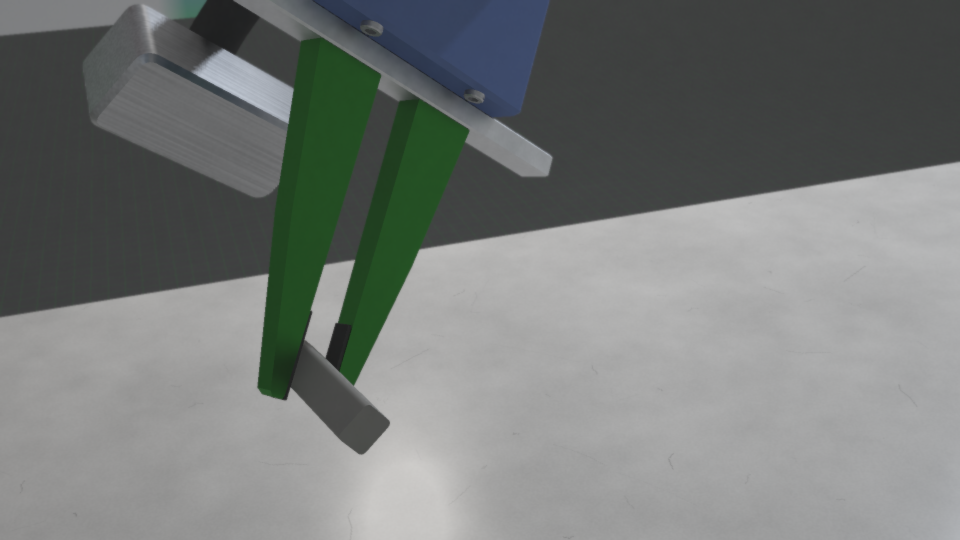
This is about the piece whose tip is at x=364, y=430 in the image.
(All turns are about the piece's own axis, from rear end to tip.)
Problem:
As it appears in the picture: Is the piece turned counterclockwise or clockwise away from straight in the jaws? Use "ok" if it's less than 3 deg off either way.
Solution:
Clockwise
